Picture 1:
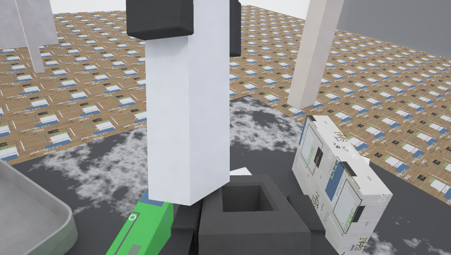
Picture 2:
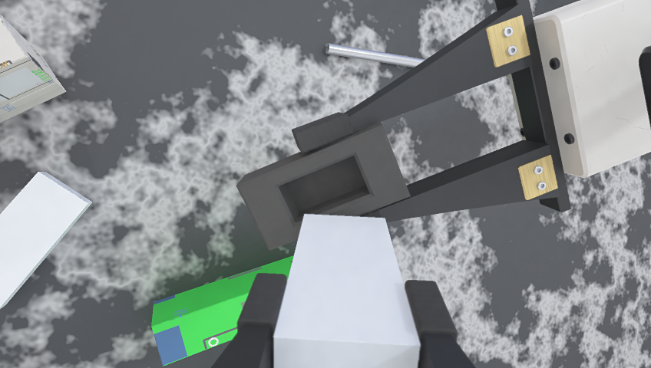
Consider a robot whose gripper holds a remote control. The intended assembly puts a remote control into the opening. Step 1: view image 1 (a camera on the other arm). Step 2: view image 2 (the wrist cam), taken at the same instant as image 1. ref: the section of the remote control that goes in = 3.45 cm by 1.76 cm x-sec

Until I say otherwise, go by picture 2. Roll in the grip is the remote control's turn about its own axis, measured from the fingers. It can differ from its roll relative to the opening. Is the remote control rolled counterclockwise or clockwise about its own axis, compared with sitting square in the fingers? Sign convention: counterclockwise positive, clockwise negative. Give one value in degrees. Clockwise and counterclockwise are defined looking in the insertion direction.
-1
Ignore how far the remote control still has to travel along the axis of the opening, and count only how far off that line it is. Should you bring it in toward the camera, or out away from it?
In toward the camera
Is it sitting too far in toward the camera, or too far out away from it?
Too far out away from it
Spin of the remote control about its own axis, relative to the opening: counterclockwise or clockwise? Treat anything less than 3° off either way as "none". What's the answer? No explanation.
clockwise
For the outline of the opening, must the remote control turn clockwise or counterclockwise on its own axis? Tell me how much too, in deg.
26° counterclockwise
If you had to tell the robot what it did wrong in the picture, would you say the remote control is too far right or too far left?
I'd say it's too far right.
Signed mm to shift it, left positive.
9.3 mm
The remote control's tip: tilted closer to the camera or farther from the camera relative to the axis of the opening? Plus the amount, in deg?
1° farther
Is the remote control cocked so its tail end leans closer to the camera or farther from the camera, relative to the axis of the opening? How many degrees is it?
1° closer
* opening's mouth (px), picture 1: [244, 194]
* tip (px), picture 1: [193, 189]
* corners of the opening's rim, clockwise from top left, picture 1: [221, 183], [260, 182], [275, 209], [223, 210]
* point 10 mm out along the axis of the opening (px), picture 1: [244, 170]
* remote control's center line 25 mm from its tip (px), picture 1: [192, 128]
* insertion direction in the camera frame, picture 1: [0.02, 1.00, 0.07]
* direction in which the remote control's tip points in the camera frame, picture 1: [0.00, 1.00, 0.07]
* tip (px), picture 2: [343, 234]
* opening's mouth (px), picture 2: [323, 191]
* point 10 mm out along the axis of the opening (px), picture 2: [322, 198]
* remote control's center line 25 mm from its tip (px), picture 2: [343, 261]
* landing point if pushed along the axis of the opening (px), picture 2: [343, 232]
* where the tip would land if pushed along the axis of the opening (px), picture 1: [193, 196]
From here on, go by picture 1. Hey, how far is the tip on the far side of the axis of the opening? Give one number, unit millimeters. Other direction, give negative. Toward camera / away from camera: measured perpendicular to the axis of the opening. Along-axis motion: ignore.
-0.5
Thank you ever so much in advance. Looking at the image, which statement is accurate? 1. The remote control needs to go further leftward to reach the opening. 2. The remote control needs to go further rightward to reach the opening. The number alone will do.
2
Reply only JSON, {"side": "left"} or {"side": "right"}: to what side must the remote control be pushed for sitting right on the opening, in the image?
{"side": "right"}
